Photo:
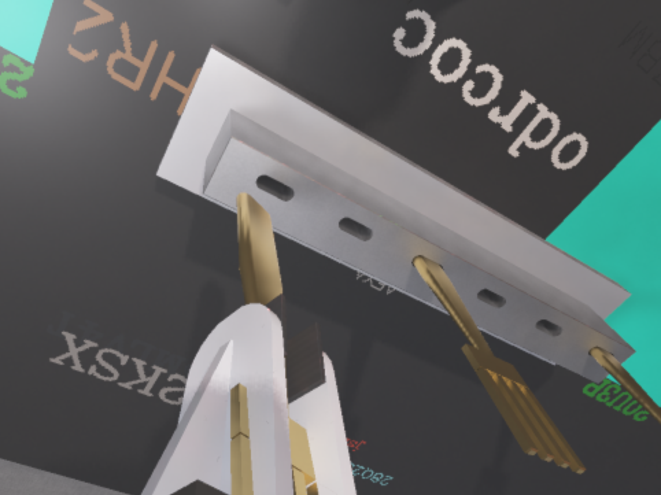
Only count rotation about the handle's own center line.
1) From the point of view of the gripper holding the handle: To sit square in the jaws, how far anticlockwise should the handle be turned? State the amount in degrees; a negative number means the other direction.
0
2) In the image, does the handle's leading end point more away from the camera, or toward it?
away
